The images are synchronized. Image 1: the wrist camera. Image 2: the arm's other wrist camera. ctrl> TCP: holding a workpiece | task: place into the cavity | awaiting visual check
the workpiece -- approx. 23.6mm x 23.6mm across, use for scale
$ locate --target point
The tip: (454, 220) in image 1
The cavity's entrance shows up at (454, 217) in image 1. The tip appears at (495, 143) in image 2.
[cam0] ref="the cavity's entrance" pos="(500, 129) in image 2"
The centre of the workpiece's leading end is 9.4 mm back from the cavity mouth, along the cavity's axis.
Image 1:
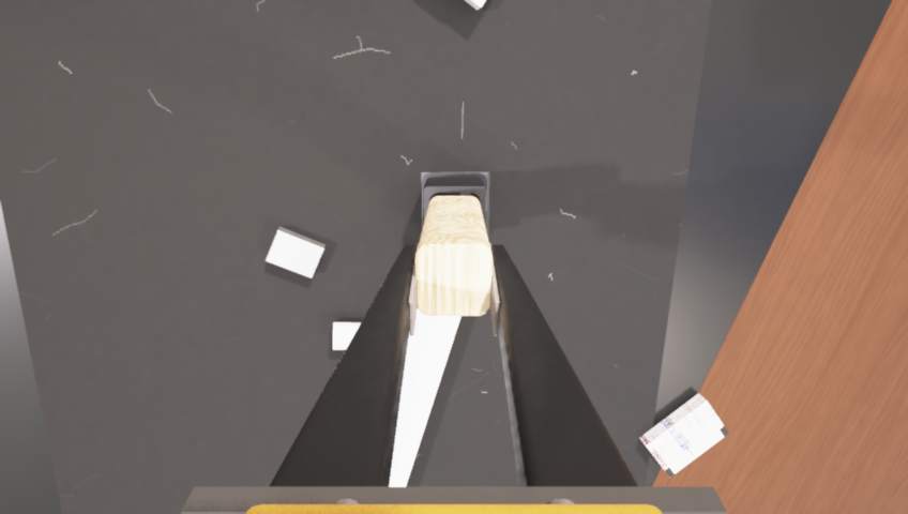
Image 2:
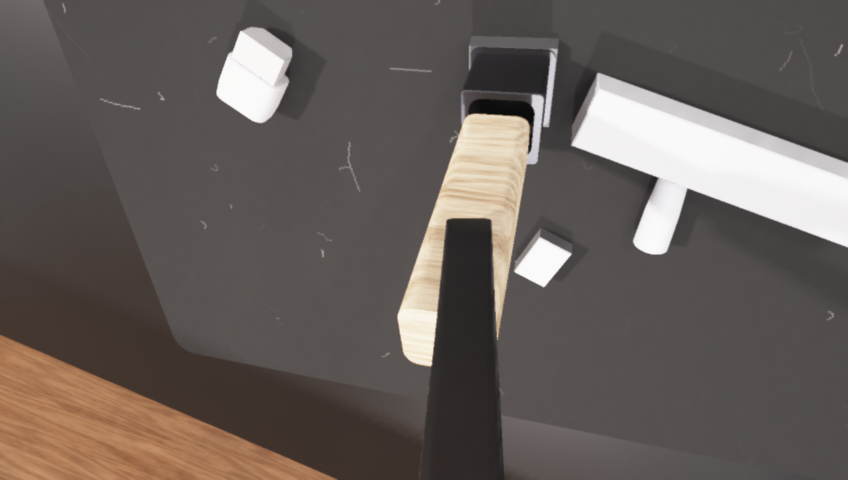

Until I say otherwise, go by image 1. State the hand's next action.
It's lined up and straight, so push it straight in.
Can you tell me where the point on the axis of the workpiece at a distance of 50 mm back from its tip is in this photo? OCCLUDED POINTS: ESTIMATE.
(454, 248)
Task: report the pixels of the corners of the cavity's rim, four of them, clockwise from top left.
(428, 192), (480, 192), (479, 242), (429, 242)
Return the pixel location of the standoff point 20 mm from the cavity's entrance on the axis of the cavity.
(454, 226)
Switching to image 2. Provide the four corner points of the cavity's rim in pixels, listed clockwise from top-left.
(468, 97), (536, 101), (530, 158), (468, 153)
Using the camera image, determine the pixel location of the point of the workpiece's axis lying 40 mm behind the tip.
(478, 213)
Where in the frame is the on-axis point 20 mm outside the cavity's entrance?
(493, 159)
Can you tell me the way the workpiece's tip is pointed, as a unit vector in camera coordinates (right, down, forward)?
[0.23, -0.69, 0.69]
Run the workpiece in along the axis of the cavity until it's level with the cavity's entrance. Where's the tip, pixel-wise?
(499, 129)
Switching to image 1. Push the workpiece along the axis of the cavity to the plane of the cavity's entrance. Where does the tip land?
(454, 216)
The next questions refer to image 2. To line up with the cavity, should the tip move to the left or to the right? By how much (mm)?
Right, 0.5 mm
